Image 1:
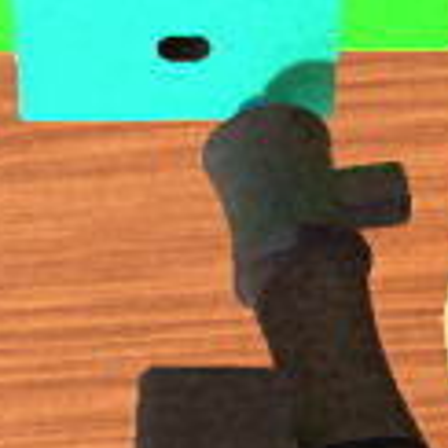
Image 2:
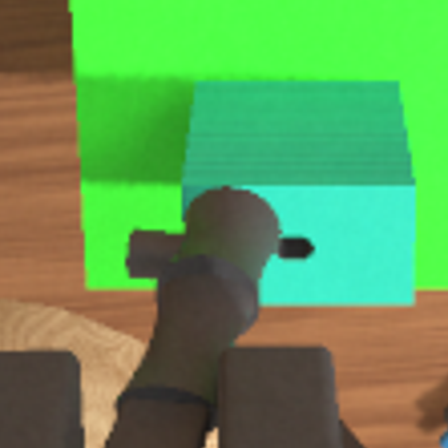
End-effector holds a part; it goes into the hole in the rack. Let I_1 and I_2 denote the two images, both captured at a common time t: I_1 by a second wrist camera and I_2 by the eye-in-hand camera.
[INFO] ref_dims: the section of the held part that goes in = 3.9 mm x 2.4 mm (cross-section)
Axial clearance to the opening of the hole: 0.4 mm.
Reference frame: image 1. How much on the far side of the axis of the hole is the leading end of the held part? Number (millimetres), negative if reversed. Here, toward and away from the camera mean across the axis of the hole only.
6
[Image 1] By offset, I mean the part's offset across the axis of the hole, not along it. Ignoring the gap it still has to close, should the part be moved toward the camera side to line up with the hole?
Yes
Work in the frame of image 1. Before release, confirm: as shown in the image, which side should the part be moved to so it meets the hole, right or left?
Left
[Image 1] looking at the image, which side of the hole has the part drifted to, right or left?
right
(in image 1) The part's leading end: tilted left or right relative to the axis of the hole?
Left
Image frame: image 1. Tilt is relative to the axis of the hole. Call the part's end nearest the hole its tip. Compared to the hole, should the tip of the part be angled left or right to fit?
Right.
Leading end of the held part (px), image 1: (253, 107)
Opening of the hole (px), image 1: (184, 48)
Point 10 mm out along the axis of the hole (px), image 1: (185, 136)
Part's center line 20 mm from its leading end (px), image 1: (309, 292)
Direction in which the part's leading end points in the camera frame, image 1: [-0.17, -0.58, 0.80]
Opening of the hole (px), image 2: (294, 248)
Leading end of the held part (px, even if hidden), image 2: (241, 202)
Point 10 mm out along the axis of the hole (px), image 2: (294, 301)
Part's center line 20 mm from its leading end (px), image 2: (202, 311)
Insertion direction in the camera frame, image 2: [0.02, -0.32, 0.95]
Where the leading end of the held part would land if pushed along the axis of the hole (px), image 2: (241, 200)
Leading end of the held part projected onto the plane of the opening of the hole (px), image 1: (253, 104)
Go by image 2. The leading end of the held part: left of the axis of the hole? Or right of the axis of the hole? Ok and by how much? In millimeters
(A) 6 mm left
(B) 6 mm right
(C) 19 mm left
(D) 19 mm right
A
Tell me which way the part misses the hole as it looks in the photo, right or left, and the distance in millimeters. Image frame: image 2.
Left, 6 millimeters
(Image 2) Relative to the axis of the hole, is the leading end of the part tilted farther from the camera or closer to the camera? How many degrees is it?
1 degree closer
